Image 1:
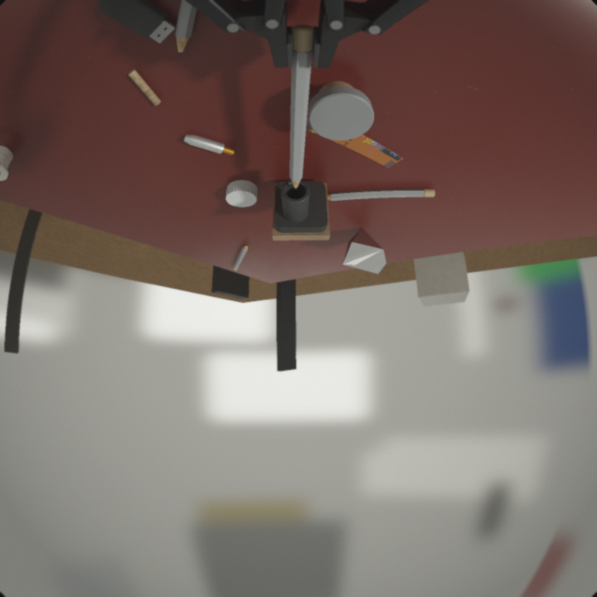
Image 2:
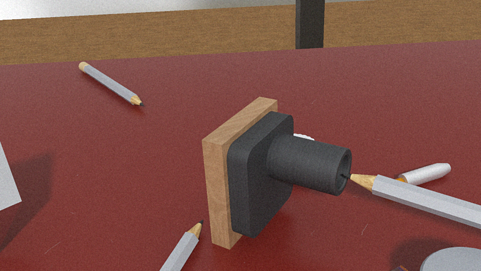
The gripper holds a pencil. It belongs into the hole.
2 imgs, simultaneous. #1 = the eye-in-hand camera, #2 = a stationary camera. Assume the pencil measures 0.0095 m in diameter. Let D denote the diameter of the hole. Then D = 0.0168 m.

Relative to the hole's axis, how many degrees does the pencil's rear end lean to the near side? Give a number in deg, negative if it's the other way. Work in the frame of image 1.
-2
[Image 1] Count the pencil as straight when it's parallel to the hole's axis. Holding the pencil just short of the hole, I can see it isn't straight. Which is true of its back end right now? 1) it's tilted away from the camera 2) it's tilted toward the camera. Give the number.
1
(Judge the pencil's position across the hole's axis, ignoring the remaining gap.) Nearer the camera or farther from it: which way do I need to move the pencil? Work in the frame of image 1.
Nearer the camera.
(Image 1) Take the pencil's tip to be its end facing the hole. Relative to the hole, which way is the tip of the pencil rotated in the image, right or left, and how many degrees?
Left, 2 degrees
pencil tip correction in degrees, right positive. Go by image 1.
2
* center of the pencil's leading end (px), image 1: (295,189)
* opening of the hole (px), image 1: (295,190)
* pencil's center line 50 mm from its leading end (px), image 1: (297,145)
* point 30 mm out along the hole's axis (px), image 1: (295,167)
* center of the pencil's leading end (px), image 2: (343,174)
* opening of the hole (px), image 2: (343,172)
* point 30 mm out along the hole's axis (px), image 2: (406,188)
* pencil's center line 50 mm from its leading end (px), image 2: (452,208)
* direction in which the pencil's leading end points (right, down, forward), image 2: [-0.85, -0.26, 0.47]
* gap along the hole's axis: 0.0002 m
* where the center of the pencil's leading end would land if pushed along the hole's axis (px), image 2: (343,174)
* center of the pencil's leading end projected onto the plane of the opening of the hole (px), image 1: (295,189)
